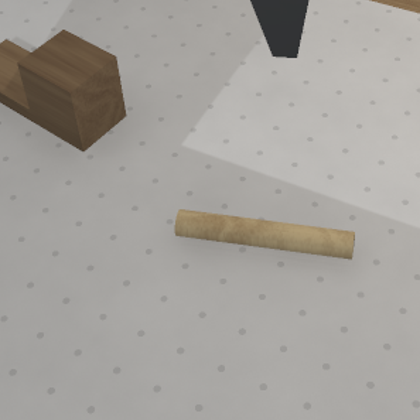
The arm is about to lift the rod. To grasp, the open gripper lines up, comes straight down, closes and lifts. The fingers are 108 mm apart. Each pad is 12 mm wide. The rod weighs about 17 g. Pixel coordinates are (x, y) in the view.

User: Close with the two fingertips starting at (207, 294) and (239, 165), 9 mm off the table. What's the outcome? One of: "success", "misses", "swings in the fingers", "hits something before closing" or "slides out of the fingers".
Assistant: success
